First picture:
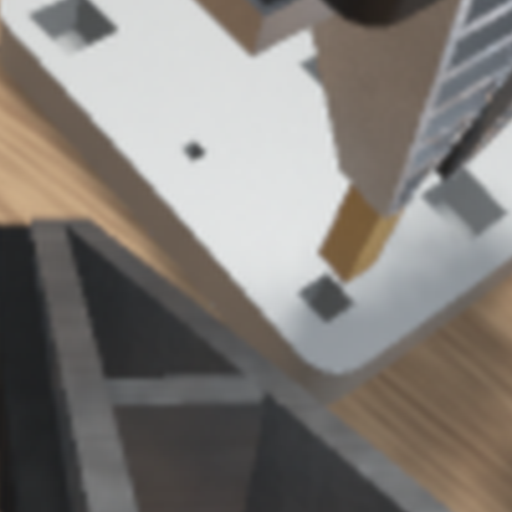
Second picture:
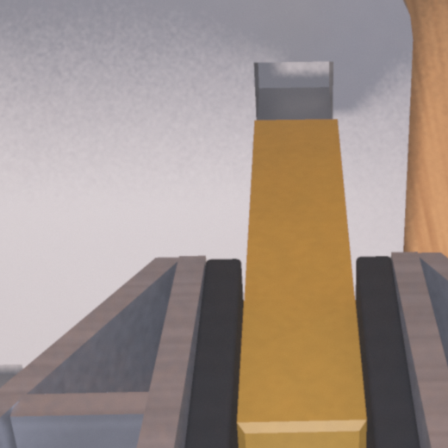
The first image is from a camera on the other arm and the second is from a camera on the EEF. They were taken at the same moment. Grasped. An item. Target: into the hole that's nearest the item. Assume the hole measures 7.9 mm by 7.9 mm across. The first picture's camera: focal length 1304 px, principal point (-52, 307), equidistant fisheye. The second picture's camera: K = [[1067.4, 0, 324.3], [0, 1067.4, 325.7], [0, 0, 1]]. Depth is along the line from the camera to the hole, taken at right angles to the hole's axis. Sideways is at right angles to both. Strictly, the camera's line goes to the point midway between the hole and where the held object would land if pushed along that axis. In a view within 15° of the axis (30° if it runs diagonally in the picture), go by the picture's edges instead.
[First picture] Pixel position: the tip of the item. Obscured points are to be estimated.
(345, 260)
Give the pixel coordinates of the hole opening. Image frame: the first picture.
(326, 297)
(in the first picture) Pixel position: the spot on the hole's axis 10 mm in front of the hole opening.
(340, 268)
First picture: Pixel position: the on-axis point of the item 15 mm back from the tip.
(369, 211)
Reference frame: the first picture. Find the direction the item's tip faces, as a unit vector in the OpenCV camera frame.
[-0.01, 0.49, 0.87]
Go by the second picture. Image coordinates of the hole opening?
(294, 99)
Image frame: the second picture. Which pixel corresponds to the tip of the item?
(296, 155)
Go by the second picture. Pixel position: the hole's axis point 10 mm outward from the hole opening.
(295, 142)
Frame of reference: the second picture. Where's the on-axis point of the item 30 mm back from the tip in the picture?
(300, 350)
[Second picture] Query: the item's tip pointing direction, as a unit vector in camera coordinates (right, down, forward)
[-0.03, -0.58, 0.82]
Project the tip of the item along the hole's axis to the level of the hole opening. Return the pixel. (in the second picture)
(295, 98)
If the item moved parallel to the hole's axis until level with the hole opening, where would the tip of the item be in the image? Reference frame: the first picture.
(326, 298)
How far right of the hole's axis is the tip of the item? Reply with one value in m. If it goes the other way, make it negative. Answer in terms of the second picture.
0.0001
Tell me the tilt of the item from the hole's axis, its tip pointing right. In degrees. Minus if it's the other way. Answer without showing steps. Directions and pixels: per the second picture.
0
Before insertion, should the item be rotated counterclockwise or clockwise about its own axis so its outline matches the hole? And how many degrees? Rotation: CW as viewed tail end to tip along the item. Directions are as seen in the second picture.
0 degrees
